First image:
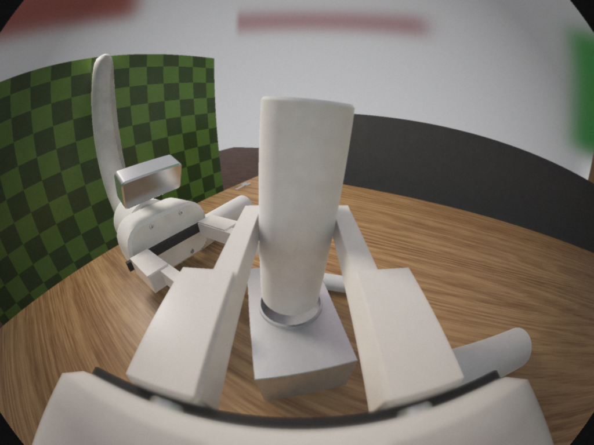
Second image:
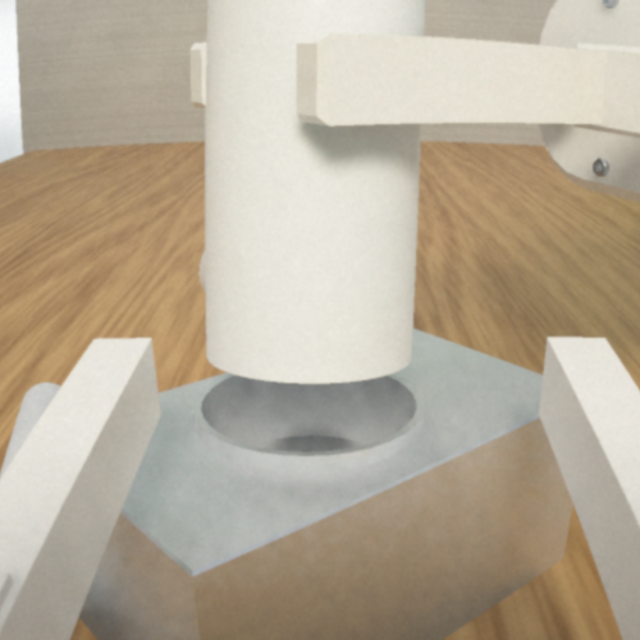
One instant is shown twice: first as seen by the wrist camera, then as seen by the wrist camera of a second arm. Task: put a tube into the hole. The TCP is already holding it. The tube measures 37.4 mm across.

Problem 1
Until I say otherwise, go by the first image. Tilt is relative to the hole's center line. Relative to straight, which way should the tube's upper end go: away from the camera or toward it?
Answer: Its upper end should go away from the camera.

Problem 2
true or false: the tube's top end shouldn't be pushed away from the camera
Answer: false

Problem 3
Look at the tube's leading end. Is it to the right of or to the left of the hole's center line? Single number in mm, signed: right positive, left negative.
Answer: 0.1

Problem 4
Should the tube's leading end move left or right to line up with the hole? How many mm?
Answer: Left, 0.1 mm

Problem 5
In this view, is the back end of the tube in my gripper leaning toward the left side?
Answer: No

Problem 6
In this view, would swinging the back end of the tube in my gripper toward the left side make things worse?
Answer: No

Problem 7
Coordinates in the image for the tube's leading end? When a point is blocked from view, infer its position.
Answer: [290, 291]

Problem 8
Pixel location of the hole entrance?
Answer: [290, 301]

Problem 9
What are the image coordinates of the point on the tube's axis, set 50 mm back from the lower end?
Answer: [296, 227]

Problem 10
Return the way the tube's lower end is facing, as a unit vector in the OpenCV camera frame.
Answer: [-0.08, 0.85, 0.53]

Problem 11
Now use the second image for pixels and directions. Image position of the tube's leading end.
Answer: [309, 353]

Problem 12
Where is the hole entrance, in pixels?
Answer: [308, 401]

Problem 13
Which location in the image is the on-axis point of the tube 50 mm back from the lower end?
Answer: [314, 76]

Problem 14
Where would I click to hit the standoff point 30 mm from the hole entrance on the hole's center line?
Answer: [307, 244]

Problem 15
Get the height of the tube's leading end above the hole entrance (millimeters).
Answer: 9.5 mm

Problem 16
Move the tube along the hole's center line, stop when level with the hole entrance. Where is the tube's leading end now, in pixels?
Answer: [309, 401]

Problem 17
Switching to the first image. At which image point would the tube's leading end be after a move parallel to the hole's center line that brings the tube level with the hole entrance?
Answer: [290, 301]
